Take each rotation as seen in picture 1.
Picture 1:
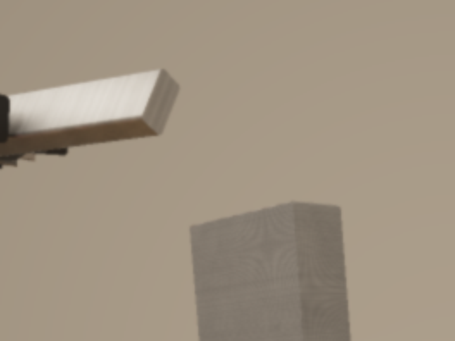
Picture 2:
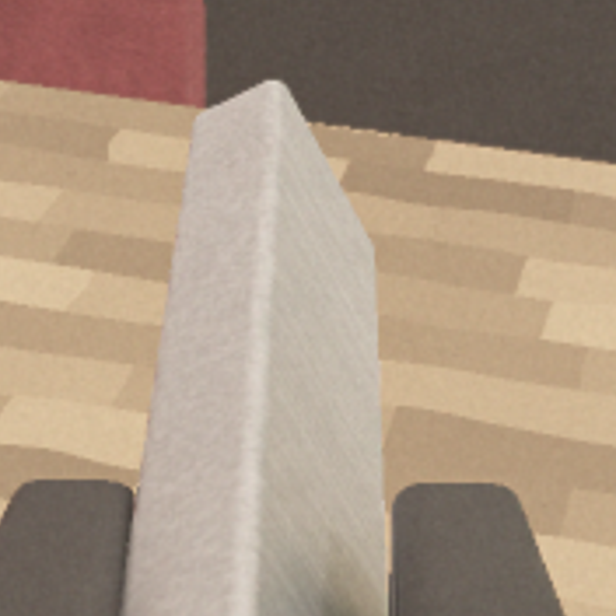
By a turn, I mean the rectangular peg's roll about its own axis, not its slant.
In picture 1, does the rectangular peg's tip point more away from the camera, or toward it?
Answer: toward

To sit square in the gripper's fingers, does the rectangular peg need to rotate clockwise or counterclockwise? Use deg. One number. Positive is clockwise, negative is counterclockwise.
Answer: -27.4
